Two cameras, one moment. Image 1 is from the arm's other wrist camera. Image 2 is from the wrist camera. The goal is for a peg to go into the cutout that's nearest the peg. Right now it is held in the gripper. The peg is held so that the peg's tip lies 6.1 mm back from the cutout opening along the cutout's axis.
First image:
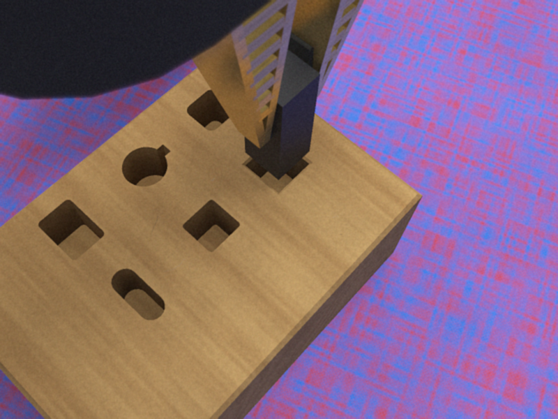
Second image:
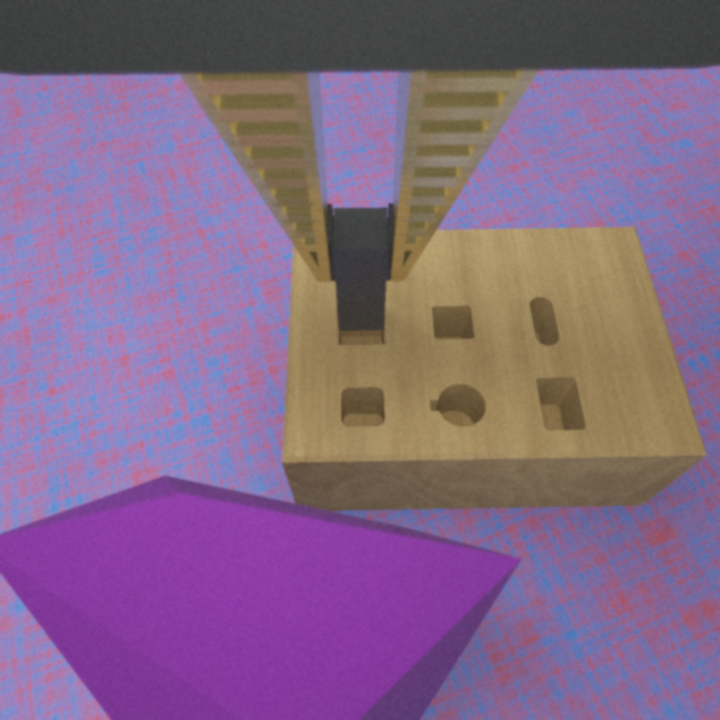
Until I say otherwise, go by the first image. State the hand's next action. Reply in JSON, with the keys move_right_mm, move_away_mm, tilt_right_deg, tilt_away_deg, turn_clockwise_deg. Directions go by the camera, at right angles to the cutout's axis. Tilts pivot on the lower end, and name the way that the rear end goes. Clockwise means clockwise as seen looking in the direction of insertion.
{"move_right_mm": 0.2, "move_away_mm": -0.1, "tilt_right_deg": 0, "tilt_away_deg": 0, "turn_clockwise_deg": 0}
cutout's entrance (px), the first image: (277, 163)
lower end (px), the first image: (277, 151)
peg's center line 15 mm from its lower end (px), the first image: (278, 120)
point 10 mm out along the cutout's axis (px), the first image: (278, 144)
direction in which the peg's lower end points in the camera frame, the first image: [-0.03, 0.43, 0.90]
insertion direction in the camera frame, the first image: [-0.03, 0.43, 0.90]
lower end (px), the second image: (361, 311)
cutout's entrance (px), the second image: (361, 323)
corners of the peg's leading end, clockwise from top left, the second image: (338, 293), (383, 293), (384, 330), (338, 330)
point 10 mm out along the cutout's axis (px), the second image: (360, 302)
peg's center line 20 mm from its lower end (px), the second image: (360, 264)
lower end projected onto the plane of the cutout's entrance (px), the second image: (361, 324)
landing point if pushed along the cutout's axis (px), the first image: (276, 163)
